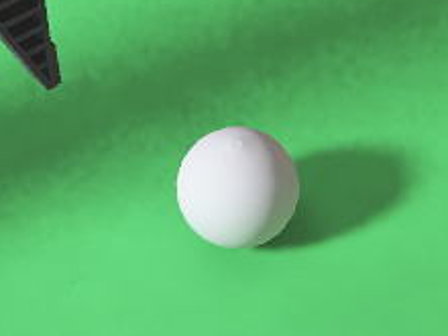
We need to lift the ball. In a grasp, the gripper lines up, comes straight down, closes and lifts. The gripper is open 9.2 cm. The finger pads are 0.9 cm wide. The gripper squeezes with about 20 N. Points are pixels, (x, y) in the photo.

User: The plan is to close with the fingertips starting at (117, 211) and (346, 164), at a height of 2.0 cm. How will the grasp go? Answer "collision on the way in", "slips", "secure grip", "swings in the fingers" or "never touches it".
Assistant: secure grip
